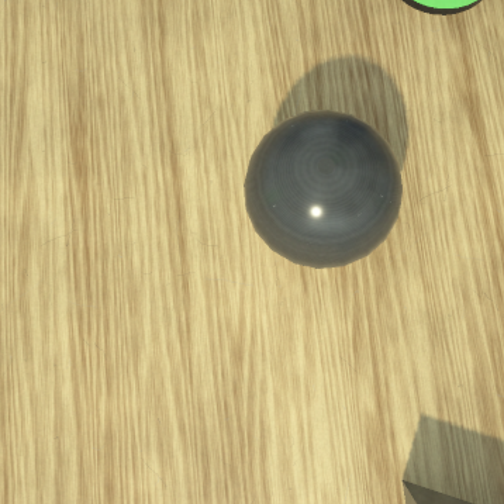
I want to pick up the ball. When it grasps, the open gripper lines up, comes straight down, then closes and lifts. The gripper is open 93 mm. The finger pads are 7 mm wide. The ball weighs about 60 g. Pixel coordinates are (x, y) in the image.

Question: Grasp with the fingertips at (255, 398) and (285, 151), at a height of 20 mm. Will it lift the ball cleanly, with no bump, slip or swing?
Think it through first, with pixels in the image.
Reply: Way in: a finger hits the ball at (290, 124).
Answer: No
